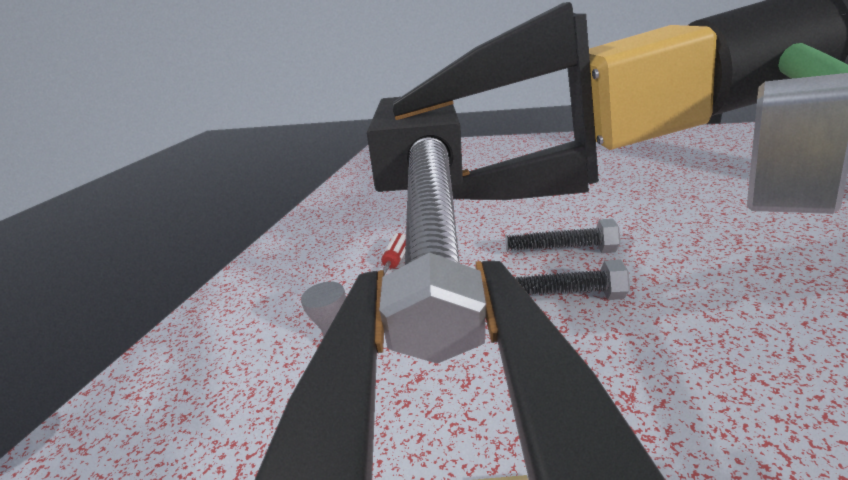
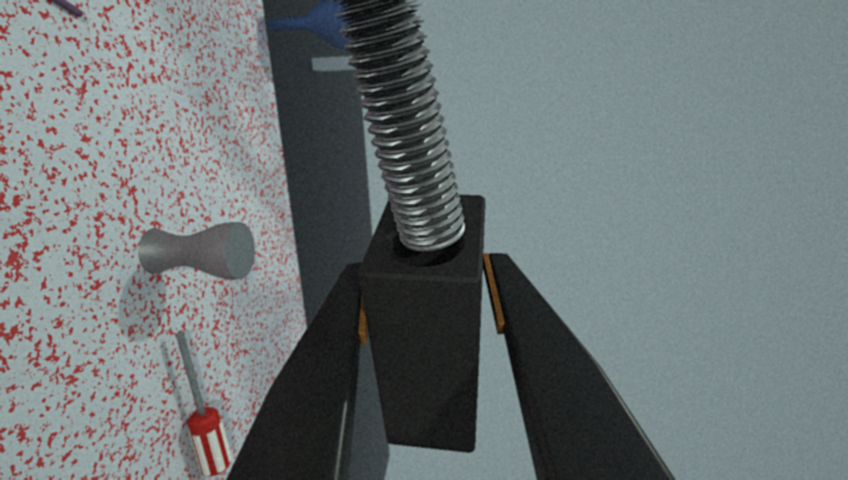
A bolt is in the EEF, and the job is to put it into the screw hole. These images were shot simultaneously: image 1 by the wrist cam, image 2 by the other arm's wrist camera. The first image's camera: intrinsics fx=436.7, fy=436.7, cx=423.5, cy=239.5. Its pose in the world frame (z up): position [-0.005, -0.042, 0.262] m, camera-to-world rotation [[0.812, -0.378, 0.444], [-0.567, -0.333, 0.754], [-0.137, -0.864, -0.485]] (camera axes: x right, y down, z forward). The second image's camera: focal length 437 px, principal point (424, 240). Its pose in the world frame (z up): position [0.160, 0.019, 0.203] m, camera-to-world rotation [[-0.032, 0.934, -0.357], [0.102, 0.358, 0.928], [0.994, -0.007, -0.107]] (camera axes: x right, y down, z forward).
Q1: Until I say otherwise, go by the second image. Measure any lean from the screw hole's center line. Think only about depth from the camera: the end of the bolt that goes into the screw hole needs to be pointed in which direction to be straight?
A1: Away from the camera
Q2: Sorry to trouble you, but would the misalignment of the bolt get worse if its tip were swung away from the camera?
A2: No
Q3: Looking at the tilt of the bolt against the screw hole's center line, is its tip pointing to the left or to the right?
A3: right
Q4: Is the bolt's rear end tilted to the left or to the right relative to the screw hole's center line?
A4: left
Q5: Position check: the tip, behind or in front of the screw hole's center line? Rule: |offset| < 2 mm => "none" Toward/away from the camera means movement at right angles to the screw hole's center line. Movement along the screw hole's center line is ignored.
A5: none
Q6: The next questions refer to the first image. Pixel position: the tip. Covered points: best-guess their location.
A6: (428, 154)
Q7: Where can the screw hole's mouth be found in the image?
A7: (430, 157)
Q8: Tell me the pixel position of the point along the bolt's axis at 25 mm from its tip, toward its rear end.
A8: (429, 179)
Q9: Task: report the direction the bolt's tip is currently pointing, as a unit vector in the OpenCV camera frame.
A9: [-0.01, -0.62, 0.78]
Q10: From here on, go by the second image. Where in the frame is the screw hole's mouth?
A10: (424, 242)
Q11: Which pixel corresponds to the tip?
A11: (433, 233)
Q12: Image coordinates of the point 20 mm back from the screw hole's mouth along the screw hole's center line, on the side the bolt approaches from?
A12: (421, 182)
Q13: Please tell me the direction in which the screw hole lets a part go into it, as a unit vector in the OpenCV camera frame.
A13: [0.05, 0.82, 0.57]
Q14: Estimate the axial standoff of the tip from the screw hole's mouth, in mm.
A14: 2.7
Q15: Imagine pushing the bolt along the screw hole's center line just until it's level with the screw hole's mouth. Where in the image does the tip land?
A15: (433, 241)
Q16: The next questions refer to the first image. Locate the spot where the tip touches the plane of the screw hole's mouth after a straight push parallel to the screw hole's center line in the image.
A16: (428, 153)
